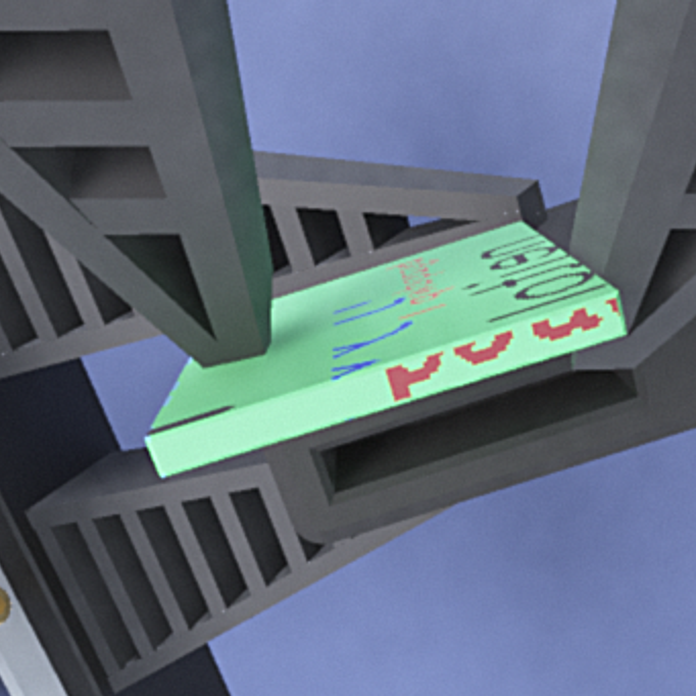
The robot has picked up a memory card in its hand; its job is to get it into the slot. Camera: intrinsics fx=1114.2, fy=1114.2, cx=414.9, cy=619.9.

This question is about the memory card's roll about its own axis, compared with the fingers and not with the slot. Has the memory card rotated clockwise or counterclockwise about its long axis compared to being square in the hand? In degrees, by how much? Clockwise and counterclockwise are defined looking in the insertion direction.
Counterclockwise, 16°
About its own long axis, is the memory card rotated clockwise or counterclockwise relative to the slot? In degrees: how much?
Clockwise, 1°
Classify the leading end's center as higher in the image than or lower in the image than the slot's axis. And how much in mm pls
Higher, 11.1 mm
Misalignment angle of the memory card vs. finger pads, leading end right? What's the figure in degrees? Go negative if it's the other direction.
-3
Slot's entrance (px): (479, 426)
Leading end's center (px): (368, 284)
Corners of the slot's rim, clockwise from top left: (319, 453), (630, 353), (640, 399), (335, 496)
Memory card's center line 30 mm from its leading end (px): (383, 377)
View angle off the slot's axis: 17°
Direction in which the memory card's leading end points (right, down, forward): [-0.06, -0.43, 0.90]
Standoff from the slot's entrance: 0.6 mm
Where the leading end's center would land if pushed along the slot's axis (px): (368, 283)
